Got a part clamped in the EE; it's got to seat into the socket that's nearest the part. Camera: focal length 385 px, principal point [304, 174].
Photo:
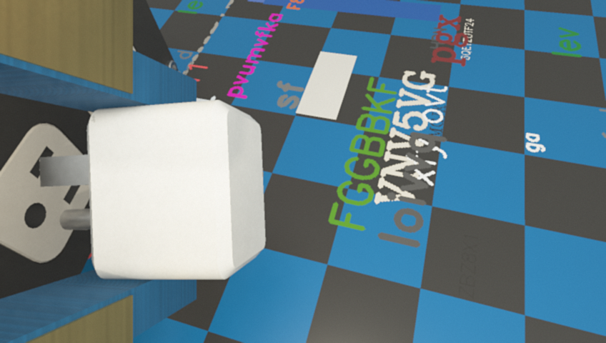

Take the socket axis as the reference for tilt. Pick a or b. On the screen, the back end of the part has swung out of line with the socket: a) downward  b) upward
b

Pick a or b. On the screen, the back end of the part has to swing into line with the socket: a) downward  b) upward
a

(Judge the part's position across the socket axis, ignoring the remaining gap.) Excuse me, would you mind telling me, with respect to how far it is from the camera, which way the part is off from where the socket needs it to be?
Too near the camera

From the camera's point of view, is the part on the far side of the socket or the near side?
The near side

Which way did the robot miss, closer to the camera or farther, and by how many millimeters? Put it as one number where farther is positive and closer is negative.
-3.5 mm

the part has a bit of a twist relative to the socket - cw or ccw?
ccw
